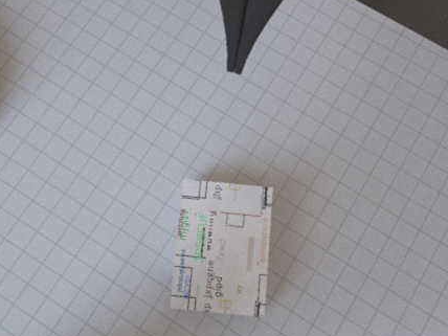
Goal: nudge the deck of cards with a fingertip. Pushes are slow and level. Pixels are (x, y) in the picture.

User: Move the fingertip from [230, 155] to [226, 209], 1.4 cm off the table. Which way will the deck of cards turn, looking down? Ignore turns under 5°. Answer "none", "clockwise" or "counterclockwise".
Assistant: none
